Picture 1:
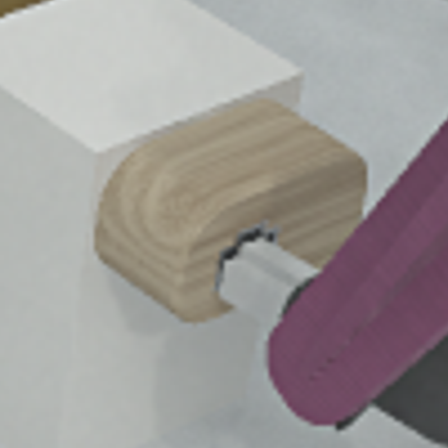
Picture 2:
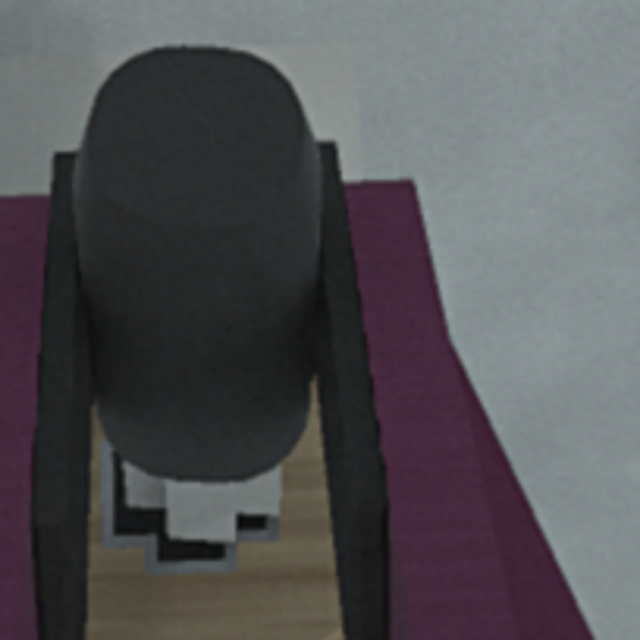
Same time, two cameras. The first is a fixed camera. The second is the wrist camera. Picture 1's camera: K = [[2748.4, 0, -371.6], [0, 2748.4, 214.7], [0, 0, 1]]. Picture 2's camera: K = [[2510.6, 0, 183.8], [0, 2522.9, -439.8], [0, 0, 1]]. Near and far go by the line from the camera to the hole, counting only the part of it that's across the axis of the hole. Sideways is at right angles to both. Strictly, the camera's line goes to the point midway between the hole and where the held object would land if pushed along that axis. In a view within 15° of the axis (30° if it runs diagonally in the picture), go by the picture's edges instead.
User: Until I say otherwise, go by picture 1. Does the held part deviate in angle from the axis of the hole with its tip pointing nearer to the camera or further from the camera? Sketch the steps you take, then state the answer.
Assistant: Tip at (245, 270)
30 mm back along its center line: (381, 351)
If it were straight, that would be at (380, 363)
The difference has a component of 5.2 px nearer to the camera
At about 3.18 px/mm, that's 5.2 / 3.18 = 1.6 mm
Its back end leans asin(1.6 / 30) = 3° that way, so its tip points further from the camera
Answer: Further

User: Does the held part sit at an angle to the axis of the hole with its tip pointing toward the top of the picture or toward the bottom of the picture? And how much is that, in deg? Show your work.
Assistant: Tip at (245, 270)
30 mm back along its center line: (381, 351)
If it were straight, that would be at (380, 363)
The difference has a component of 10.4 px toward the top of the picture
At about 6.38 px/mm, that's 10.4 / 6.38 = 1.6 mm
Its back end leans asin(1.6 / 30) = 3° that way, so its tip points toward the bottom of the picture
Answer: Down, 3°

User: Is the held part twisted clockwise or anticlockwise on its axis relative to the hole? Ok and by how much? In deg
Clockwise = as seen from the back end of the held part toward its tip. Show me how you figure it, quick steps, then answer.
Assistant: Across its tip, its midline runs from (241, 293) to (250, 246)
Matched to the hole, that would run from (243, 292) to (248, 247)
So it's rolled about 6° clockwise
Answer: Clockwise, 6°

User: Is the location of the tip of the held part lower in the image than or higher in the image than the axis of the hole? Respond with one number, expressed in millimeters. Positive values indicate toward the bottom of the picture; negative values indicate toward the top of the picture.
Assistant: 1.7

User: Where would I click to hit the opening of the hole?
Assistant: (246, 258)

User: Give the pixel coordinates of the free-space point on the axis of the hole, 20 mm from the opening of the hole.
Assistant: (334, 319)

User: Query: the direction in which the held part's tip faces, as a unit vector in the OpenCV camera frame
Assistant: [-0.55, -0.41, 0.73]

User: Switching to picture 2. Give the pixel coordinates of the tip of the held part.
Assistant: (206, 469)

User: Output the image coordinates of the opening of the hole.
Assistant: (188, 490)

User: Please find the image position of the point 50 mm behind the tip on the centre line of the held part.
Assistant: (196, 150)

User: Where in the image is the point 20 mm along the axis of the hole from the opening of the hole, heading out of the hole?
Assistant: (182, 360)

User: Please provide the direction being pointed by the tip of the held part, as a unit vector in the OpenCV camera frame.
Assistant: [0.02, 0.67, 0.75]

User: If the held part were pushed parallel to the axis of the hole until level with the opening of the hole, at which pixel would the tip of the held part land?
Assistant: (206, 478)

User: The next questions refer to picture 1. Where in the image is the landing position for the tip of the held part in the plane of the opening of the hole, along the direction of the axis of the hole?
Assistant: (239, 265)

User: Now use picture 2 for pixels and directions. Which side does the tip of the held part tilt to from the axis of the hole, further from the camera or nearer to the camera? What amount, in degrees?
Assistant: Further, 4°

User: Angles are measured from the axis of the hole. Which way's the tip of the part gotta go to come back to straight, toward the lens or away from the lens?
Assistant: Toward
